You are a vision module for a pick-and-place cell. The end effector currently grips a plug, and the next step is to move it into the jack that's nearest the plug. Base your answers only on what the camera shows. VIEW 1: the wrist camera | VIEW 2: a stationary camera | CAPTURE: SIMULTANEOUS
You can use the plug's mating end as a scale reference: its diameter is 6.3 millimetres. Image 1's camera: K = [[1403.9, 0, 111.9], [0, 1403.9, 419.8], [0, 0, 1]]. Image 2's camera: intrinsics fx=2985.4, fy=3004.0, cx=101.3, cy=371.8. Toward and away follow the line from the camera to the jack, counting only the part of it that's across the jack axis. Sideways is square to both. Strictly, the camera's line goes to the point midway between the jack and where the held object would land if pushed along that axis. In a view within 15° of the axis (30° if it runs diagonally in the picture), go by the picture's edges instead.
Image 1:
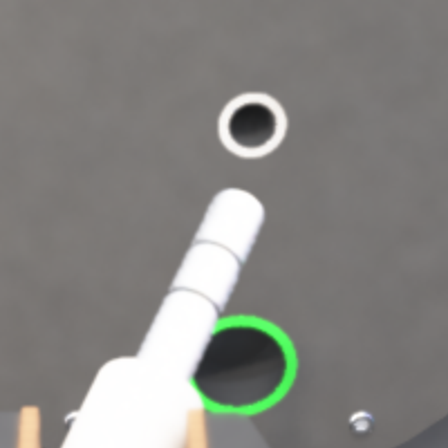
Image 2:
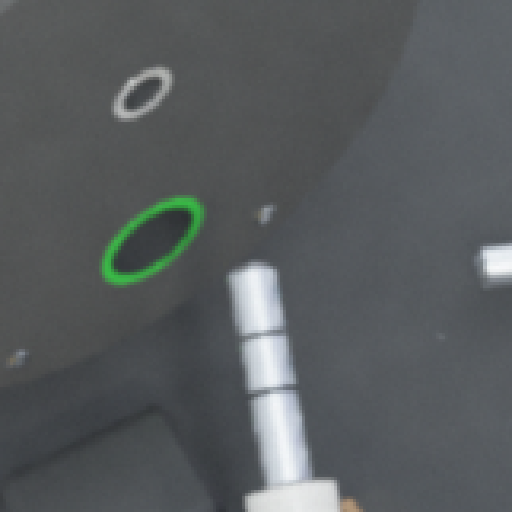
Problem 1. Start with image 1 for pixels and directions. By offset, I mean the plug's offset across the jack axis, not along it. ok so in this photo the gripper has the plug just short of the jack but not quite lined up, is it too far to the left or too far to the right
too far to the left
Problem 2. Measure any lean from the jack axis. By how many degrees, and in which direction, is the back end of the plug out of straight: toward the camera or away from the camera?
17°, away from the camera
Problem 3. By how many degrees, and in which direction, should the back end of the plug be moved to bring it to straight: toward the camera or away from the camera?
17°, toward the camera
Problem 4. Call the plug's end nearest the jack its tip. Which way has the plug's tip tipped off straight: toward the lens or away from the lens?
Toward the lens, by 17°.
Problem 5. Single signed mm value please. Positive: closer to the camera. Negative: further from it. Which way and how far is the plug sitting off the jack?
3.7
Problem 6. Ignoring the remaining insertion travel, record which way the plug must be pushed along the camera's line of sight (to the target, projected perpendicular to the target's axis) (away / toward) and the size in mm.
Away, 3.7 mm
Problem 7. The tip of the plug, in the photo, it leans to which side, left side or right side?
right
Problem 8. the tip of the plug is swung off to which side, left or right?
right
